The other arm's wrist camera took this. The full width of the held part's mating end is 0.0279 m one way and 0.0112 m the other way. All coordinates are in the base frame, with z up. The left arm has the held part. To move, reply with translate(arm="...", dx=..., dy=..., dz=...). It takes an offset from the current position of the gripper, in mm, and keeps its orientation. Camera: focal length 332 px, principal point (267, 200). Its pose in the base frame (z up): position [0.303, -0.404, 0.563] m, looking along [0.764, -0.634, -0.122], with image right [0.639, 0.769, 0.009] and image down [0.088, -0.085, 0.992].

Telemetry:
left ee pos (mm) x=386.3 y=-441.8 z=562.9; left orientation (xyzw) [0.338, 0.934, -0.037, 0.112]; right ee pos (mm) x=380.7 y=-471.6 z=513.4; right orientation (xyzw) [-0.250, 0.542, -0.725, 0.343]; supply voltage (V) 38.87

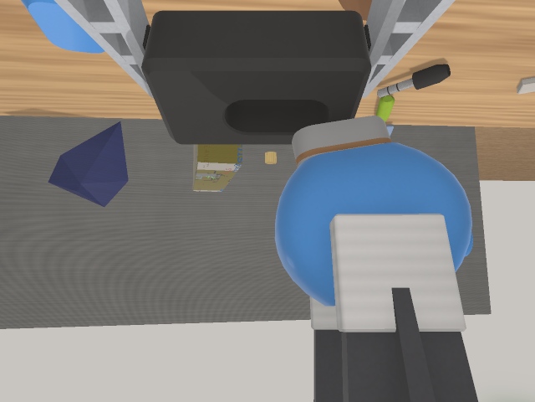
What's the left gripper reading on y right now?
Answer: -441.8
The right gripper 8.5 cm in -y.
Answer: translate(arm="right", dx=0.0, dy=-85.0, dz=0.0)
